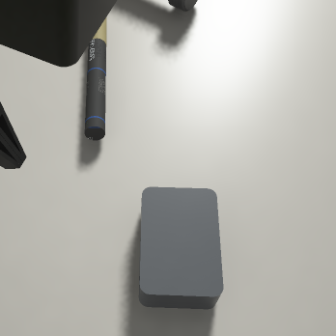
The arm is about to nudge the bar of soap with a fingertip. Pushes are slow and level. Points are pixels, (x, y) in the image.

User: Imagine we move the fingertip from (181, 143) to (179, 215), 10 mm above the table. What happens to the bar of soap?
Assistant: It slides along with almost no turn.
